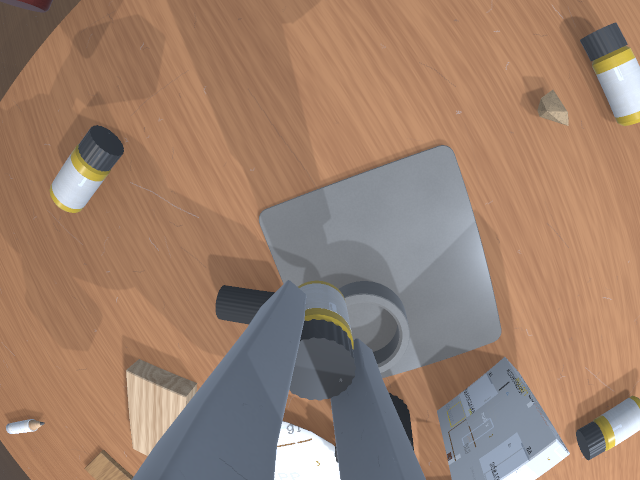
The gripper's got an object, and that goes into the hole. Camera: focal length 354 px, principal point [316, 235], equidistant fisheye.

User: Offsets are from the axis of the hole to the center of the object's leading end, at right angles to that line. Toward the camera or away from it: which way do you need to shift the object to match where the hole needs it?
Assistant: Away
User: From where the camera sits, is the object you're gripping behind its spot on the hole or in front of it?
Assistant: In front
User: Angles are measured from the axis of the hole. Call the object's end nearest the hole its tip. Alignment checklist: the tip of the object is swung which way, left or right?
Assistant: left
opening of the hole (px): [363, 337]
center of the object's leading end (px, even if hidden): [316, 306]
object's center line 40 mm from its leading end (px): [316, 357]
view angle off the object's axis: 24°
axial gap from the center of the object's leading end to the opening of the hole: 0.0027 m
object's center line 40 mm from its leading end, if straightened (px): [298, 352]
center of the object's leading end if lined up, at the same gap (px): [363, 340]
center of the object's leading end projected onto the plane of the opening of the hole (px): [317, 304]
